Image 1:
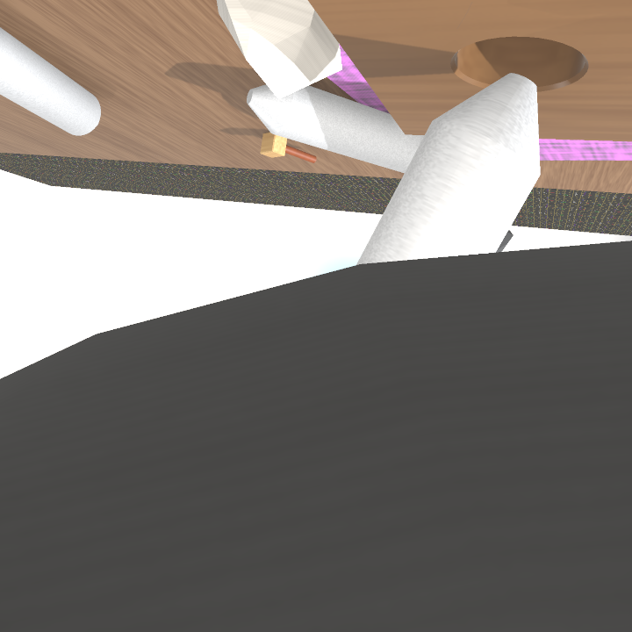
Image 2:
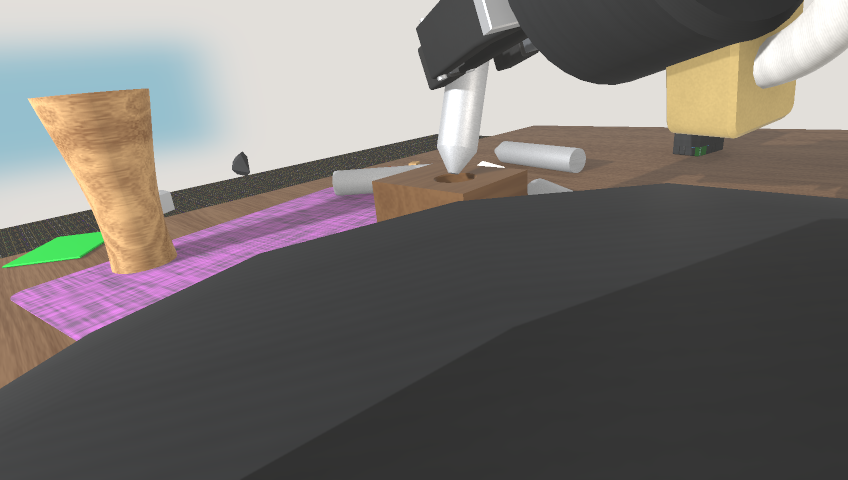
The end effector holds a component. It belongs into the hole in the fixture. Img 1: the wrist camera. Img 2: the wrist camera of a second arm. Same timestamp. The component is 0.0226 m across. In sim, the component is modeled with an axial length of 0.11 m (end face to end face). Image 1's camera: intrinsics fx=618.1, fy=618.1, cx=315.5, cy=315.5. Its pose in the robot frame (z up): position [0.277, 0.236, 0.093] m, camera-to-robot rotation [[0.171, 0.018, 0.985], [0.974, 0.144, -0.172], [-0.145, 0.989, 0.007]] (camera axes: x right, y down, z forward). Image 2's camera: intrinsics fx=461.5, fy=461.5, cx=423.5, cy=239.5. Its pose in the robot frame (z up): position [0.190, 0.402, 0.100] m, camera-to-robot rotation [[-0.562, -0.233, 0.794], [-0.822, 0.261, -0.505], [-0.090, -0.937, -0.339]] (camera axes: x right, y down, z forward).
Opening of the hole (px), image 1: (517, 67)
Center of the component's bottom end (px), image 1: (522, 80)
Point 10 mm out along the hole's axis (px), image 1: (509, 120)
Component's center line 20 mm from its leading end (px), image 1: (468, 179)
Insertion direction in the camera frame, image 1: [0.15, -0.99, -0.01]
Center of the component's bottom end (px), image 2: (453, 173)
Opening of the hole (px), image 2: (455, 177)
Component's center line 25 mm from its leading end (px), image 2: (459, 129)
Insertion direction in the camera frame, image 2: [0.09, 0.94, 0.34]
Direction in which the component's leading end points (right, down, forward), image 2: [-0.13, 0.99, 0.04]
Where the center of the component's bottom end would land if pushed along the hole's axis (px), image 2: (453, 178)
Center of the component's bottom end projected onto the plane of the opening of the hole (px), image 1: (524, 66)
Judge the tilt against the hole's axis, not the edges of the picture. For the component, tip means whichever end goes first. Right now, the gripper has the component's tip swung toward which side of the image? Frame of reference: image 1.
Right
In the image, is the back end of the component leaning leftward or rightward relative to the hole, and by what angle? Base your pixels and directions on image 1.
Leftward, 21.2°
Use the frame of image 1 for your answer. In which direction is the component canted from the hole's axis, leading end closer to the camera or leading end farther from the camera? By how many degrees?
5.9° closer
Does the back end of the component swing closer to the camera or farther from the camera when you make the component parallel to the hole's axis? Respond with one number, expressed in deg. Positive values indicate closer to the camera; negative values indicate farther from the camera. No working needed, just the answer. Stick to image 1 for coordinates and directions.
5.9
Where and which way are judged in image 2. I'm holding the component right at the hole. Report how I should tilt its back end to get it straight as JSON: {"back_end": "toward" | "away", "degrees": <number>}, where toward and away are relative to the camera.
{"back_end": "toward", "degrees": 18.7}
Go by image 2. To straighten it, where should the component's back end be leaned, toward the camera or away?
It should be leaned toward the camera.
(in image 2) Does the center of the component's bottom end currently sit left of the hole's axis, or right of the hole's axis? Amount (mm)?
0.7 mm left
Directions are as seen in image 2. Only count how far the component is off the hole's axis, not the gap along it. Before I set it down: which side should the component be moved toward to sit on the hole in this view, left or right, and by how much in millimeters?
Right, 0.7 millimeters
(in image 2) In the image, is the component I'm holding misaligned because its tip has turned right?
No
